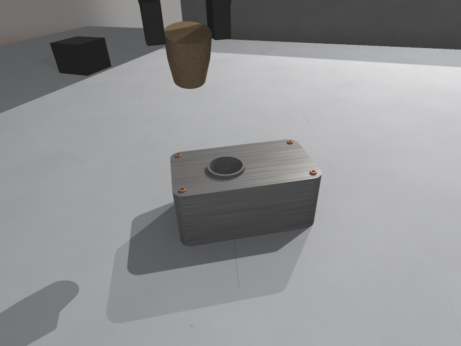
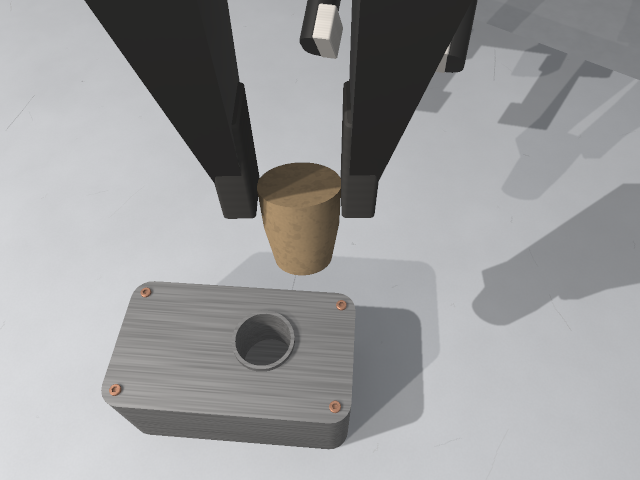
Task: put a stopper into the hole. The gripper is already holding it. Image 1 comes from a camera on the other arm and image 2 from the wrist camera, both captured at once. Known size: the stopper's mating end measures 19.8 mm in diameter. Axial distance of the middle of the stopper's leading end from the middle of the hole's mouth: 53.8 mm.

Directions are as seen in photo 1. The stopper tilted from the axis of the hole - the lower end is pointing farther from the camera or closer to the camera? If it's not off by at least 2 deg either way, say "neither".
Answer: Farther
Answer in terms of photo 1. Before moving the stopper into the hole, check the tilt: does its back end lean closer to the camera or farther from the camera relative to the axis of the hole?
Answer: Closer
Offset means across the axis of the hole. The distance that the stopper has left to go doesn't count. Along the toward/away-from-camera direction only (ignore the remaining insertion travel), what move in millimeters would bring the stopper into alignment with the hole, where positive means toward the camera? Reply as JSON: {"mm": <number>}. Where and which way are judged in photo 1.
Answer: {"mm": -4}
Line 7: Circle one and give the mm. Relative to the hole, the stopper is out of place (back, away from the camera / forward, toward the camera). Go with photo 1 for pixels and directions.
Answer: Forward, toward the camera, 4 mm
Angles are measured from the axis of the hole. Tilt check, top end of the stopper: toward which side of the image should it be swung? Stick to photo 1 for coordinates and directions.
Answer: Left
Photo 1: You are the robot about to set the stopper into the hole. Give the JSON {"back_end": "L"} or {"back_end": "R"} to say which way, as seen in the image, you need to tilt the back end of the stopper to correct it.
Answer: {"back_end": "L"}
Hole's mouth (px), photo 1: (225, 165)
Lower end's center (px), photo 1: (189, 79)
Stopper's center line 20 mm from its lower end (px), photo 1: (188, 40)
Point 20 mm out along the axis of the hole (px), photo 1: (224, 135)
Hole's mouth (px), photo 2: (263, 338)
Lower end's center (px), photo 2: (303, 256)
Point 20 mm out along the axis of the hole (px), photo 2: (256, 314)
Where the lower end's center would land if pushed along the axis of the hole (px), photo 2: (309, 336)
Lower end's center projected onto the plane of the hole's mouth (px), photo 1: (198, 170)
